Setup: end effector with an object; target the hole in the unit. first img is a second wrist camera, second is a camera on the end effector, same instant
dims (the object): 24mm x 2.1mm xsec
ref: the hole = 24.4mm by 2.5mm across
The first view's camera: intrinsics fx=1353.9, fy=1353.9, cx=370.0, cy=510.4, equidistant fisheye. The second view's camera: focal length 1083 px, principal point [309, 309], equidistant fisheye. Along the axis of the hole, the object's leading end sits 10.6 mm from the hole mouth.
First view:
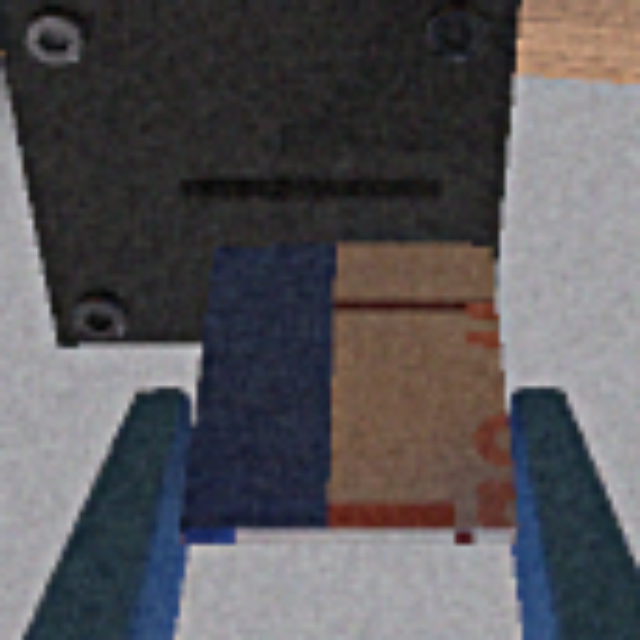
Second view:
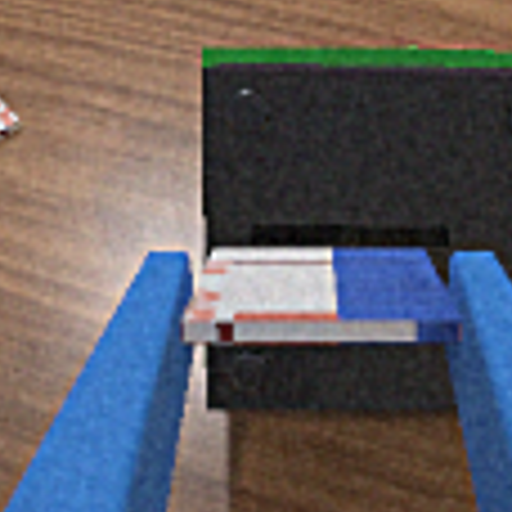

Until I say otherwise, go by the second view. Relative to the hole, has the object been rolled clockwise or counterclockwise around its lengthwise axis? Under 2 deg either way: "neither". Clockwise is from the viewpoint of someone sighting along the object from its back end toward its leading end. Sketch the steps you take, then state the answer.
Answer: Across its leading end, its midline runs from [213, 257] to [423, 258]
Matched to the hole, that would run from [213, 257] to [423, 258]
So it's rolled about 0°
Answer: neither

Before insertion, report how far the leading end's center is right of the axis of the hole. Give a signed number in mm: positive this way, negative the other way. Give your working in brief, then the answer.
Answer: Leading end at [318, 257], hole at [350, 235]
Gap along the axis ≈ 10.6 mm
Pushed straight in, it lands at [317, 241]
Its miss has a component of 32.9 px left
Scale that way ≈ 8.09 px/mm
Offset = 32.9 / 8.09 = 4.1 mm
Answer: -4.1

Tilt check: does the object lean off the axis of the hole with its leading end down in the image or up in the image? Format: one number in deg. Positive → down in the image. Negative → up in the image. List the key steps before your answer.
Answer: Leading end at [318, 257]
30 mm back along its center line: [321, 325]
If it were straight, that would be at [321, 325]
The difference has a component of 0.0 px down in the image
At about 11.09 px/mm, that's 0.0 / 11.09 = 0.0 mm
Its back end leans asin(0.0 / 30) = 0° that way
Answer: 0
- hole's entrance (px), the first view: [310, 188]
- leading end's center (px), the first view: [353, 253]
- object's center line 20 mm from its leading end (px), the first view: [350, 416]
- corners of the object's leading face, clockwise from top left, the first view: [215, 244], [490, 244], [489, 262], [217, 263]
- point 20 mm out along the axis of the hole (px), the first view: [302, 331]
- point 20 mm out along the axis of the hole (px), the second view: [357, 269]
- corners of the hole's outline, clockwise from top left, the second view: [252, 224], [449, 226], [448, 246], [252, 245]
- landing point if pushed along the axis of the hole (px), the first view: [354, 182]
